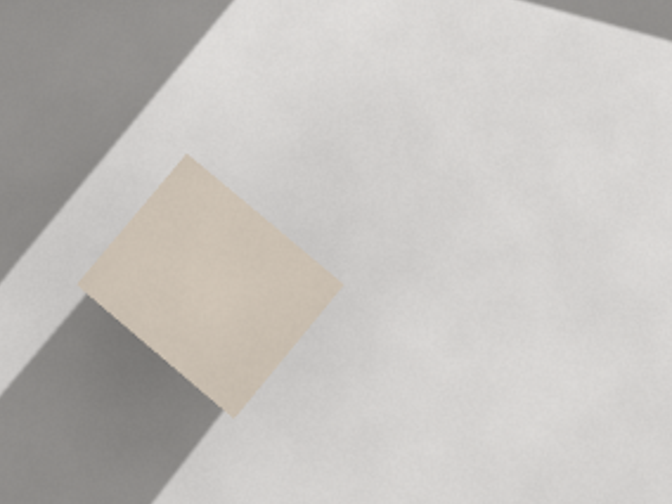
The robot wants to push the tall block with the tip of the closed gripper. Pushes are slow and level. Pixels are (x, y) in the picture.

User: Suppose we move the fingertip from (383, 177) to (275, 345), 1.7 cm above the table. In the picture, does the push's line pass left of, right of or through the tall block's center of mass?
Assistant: Right of it

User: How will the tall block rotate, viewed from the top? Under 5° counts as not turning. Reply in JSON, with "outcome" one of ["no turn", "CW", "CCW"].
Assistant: {"outcome": "CW"}
